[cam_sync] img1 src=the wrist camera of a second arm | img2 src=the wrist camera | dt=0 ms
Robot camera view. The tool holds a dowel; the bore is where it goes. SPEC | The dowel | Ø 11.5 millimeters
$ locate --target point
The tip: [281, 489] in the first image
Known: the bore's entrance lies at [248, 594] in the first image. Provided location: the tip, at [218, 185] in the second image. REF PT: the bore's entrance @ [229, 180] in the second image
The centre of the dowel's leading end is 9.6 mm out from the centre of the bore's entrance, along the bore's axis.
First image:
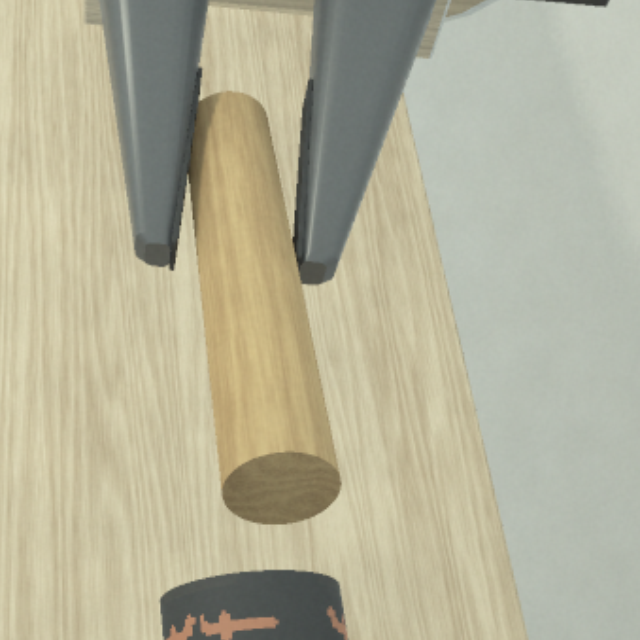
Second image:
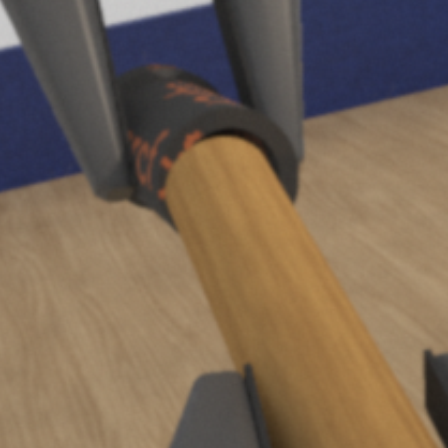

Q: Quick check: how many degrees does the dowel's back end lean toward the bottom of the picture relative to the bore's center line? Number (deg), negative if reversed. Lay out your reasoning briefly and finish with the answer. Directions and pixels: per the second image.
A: Tip at [218, 185]
30 mm back along its center line: [306, 361]
If it were straight, that would be at [321, 254]
The difference has a component of 111.5 px toward the bottom of the picture
At about 11.88 px/mm, that's 111.5 / 11.88 = 9.4 mm
Its back end leans asin(9.4 / 30) = 18° that way, so its tip points toward the top of the picture
So: 18
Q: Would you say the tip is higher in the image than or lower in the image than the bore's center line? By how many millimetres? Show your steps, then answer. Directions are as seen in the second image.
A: Tip at [218, 185], bore at [229, 180]
Gap along the axis ≈ 9.6 mm
Pushed straight in, it lands at [194, 169]
Its miss has a component of 12.3 px toward the top of the picture
Scale that way ≈ 8.68 px/mm
Offset = 12.3 / 8.68 = 1.4 mm
So: Higher, 1.4 mm
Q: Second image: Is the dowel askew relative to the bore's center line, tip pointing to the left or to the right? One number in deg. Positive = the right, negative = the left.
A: 1
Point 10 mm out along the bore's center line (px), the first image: [236, 494]
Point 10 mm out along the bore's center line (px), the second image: [257, 197]
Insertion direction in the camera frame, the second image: [-0.22, -0.04, 0.97]
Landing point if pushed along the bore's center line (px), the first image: [294, 587]
